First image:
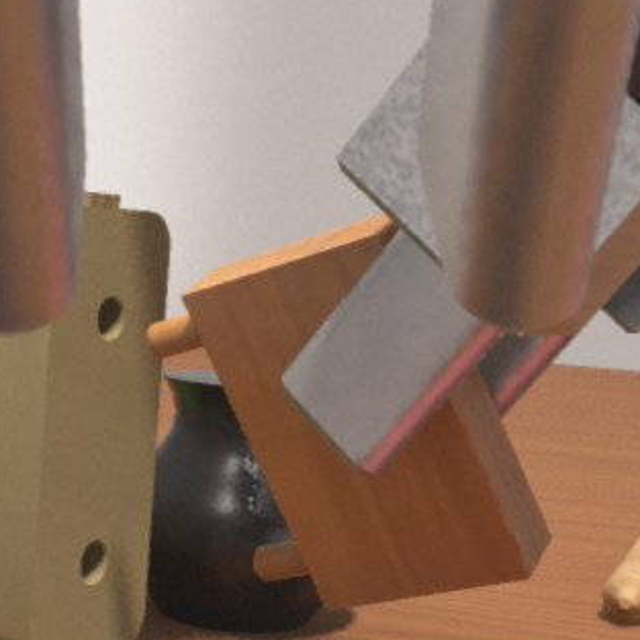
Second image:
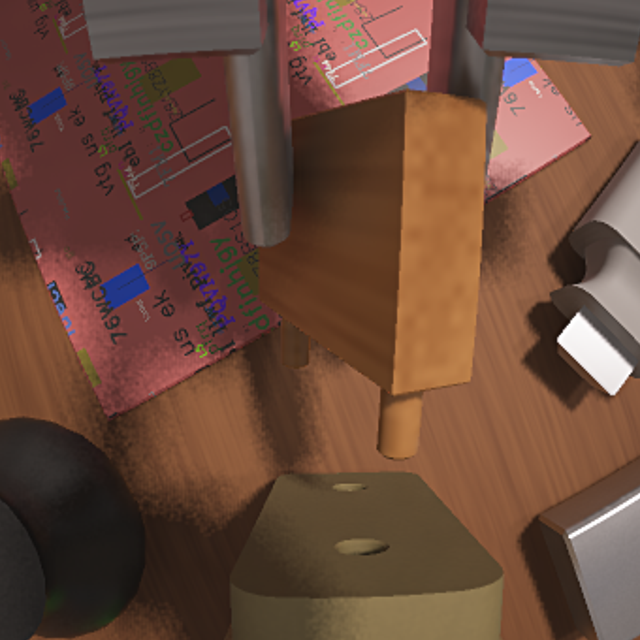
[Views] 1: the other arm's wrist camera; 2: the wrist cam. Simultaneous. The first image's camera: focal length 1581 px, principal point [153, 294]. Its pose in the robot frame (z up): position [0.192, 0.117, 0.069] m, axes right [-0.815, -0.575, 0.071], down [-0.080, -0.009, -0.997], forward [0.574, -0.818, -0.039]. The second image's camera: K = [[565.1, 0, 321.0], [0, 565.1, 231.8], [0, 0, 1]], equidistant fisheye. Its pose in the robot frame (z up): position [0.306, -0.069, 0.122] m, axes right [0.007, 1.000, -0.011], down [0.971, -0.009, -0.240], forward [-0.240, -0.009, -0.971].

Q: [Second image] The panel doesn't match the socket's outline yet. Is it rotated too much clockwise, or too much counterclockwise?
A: It's rotated too much counterclockwise.

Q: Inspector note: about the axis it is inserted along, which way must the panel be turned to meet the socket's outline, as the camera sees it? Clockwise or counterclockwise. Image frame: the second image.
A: clockwise

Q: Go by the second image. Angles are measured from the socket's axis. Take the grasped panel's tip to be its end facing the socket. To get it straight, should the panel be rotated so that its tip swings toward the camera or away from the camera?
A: Toward the camera

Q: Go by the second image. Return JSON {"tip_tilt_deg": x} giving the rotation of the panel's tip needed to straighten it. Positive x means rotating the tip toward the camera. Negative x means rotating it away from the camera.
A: {"tip_tilt_deg": 19}

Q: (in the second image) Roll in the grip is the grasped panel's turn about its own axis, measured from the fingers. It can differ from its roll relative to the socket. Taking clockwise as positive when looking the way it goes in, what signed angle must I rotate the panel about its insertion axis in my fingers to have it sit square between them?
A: 23°

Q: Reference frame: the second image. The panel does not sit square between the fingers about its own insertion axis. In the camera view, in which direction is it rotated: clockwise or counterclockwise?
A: Counterclockwise

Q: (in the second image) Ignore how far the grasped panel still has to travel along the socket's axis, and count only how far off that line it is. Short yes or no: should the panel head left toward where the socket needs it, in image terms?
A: No

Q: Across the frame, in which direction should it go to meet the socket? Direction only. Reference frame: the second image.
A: right

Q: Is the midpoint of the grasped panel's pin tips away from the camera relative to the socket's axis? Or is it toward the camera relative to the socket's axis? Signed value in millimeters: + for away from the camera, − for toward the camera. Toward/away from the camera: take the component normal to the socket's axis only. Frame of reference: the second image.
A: -0.2
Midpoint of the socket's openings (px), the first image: [102, 440]
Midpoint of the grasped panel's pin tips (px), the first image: [208, 454]
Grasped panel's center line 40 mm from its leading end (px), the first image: [462, 394]
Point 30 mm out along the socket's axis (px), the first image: [281, 470]
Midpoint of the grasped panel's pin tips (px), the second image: [336, 401]
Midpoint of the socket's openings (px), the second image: [354, 511]
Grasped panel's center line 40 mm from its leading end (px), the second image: [346, 122]
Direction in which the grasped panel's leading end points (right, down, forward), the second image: [-0.03, 1.00, 0.09]
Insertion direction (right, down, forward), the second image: [0.01, 0.97, -0.24]
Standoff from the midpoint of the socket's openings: 16.7 mm
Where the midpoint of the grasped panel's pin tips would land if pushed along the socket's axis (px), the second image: [337, 511]
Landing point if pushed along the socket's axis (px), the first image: [113, 438]

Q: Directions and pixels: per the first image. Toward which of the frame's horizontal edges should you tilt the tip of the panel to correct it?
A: Toward the top edge

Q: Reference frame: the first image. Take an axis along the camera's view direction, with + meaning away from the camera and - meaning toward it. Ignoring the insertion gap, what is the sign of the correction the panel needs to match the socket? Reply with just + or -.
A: -

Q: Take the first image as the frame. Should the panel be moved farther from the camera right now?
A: No
